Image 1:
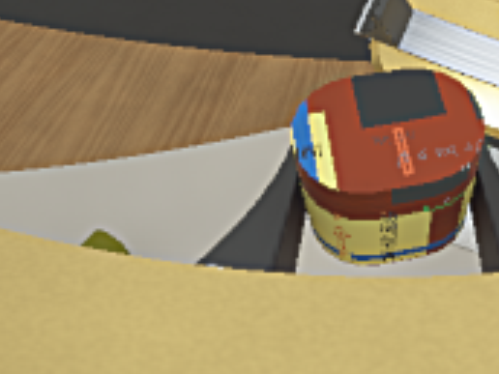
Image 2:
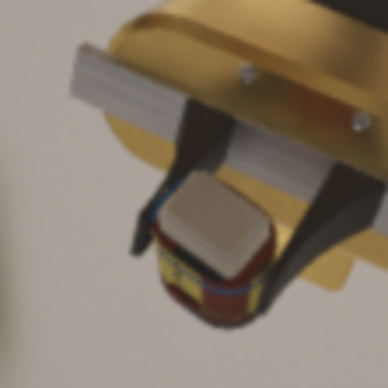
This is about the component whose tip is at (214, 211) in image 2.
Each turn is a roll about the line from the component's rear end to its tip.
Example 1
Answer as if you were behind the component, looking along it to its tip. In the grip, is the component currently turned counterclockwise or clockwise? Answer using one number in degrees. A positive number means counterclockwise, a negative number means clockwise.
12
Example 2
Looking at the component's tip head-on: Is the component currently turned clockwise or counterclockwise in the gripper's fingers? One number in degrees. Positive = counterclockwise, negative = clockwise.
-12
